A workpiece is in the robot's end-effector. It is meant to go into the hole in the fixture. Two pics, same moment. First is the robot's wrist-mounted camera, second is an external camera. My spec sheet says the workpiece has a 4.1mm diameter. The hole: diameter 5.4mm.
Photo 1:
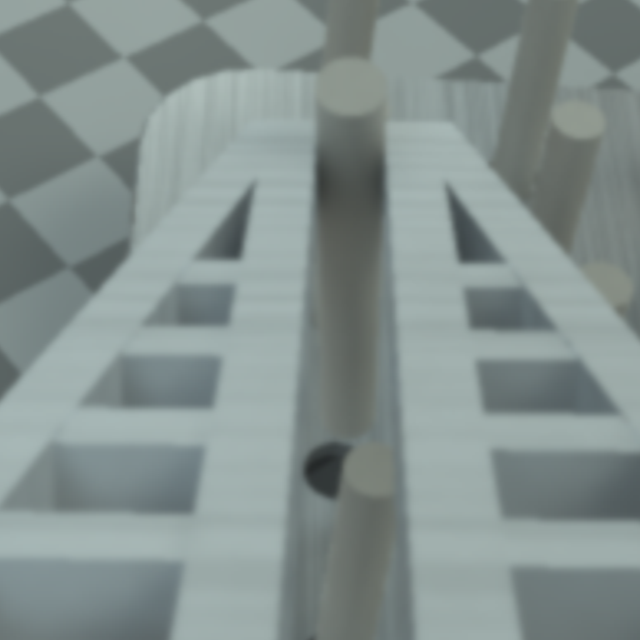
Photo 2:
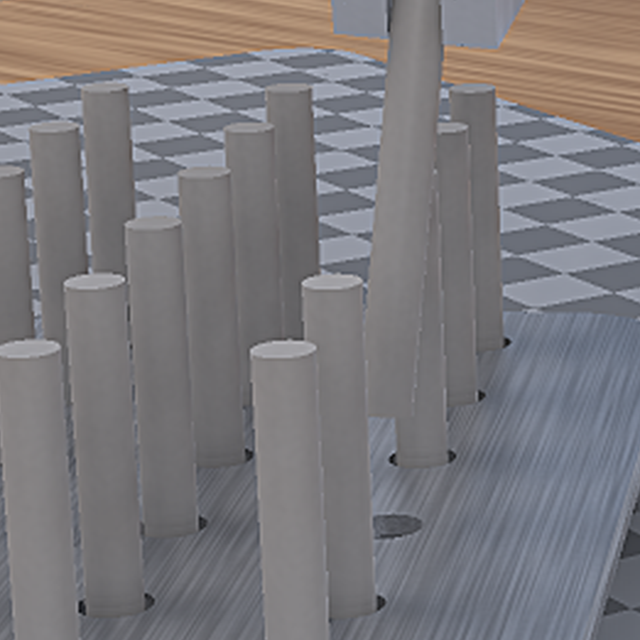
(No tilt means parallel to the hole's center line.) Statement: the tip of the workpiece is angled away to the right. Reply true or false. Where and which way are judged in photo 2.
false

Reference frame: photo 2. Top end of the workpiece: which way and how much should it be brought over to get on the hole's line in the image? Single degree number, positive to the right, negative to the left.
-7°

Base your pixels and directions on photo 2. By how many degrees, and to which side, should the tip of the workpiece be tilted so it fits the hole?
7° to the right

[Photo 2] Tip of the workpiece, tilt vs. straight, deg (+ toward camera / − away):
9°

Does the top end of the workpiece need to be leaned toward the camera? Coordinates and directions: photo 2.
Yes

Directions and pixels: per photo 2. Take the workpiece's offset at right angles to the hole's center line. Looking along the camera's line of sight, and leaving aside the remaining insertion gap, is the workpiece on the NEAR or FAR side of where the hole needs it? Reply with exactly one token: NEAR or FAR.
FAR

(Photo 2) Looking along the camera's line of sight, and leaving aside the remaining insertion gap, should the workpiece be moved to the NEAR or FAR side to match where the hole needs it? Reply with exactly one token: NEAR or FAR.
NEAR
